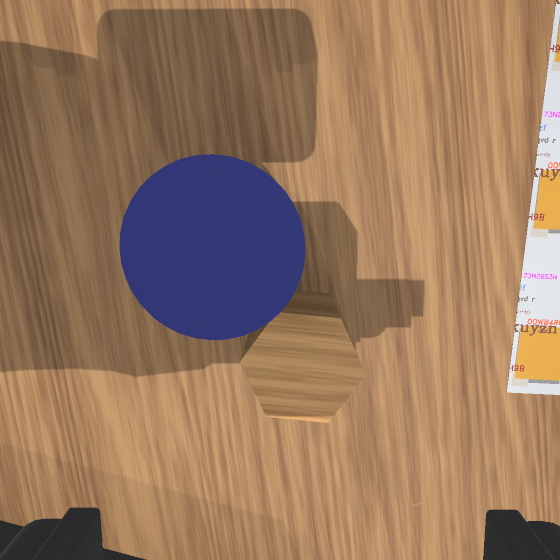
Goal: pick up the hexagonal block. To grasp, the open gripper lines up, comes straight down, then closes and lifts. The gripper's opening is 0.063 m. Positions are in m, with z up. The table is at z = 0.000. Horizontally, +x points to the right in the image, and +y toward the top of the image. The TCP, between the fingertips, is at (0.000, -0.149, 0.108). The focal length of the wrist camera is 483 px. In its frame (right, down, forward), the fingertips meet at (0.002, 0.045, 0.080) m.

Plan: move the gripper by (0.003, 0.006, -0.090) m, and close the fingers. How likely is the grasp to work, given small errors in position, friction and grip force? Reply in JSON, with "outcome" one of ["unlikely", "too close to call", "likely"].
{"outcome": "likely"}

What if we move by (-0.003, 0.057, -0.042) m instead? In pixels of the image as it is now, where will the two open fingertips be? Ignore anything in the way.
(143, 203) and (414, 201)

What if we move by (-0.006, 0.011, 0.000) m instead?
(65, 486) and (451, 487)

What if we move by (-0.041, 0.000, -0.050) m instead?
(22, 414) and (253, 415)

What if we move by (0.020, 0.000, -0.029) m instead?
(241, 458) and (523, 459)
